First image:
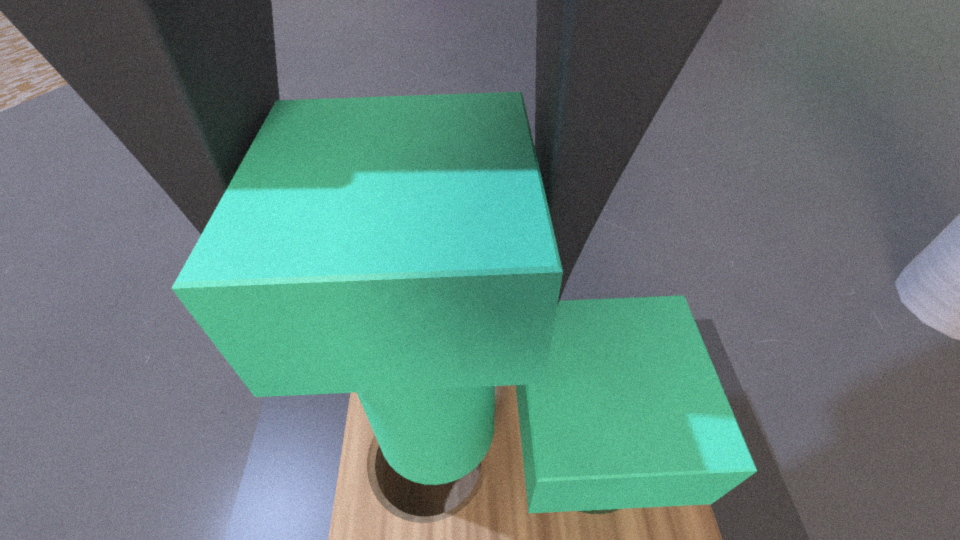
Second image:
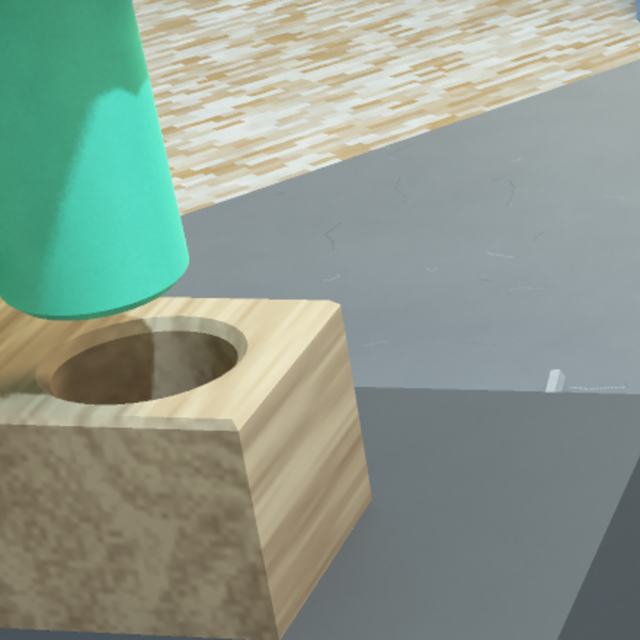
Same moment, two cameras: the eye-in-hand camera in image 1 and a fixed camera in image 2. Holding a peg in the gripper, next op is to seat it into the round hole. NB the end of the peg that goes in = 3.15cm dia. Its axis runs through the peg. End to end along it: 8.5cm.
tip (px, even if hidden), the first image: (437, 427)
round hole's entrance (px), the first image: (428, 455)
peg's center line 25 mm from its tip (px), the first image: (428, 381)
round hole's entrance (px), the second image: (142, 358)
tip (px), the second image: (97, 283)
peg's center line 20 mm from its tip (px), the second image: (69, 173)
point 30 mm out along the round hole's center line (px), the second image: (107, 194)
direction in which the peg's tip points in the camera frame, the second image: [0.06, 0.84, 0.54]
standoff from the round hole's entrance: 15 mm
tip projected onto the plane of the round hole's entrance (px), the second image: (115, 363)
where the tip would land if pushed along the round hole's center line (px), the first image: (441, 446)

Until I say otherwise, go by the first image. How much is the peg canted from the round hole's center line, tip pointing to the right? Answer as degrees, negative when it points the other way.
-1

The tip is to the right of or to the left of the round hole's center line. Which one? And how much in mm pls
4 mm right

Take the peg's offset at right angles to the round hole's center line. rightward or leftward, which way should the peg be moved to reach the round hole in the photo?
leftward

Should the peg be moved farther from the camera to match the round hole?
No

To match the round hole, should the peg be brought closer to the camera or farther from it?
Closer

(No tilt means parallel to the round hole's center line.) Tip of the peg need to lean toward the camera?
No

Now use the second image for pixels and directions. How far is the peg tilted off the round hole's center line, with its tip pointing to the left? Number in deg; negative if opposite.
-1

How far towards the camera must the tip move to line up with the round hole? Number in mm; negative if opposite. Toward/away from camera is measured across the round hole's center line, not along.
0
